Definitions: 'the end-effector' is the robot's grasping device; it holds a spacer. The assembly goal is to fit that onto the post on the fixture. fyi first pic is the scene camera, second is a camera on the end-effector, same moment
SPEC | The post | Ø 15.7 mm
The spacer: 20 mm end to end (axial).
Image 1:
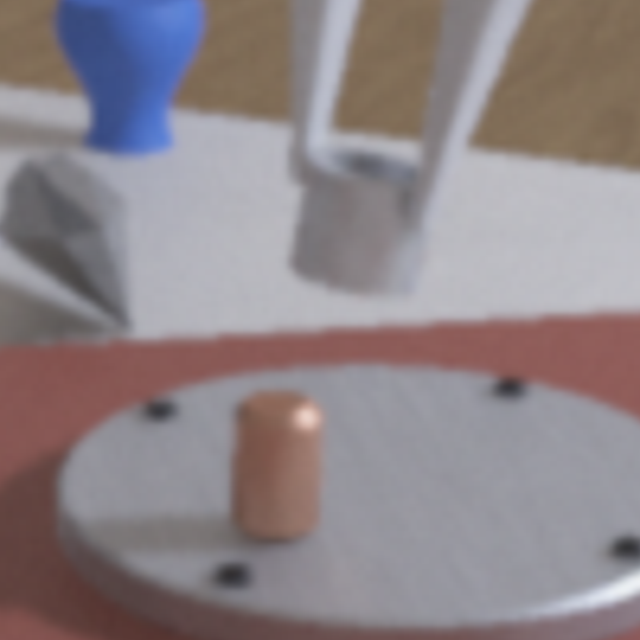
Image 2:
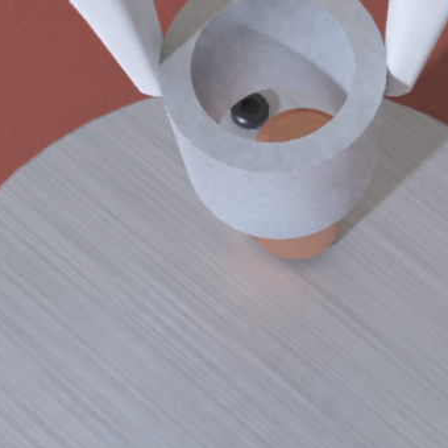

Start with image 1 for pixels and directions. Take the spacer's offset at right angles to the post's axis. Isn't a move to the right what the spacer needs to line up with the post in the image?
No

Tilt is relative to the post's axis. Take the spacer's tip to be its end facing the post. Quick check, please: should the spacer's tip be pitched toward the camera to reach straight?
No

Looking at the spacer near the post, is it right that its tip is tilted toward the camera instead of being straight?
Yes

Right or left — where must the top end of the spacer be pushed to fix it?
It must be pushed to the left.

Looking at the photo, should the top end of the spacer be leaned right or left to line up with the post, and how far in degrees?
Left, 10°

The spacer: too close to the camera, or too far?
Too far

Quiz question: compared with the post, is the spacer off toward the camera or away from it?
Away from it

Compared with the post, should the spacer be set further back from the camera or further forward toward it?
Further forward
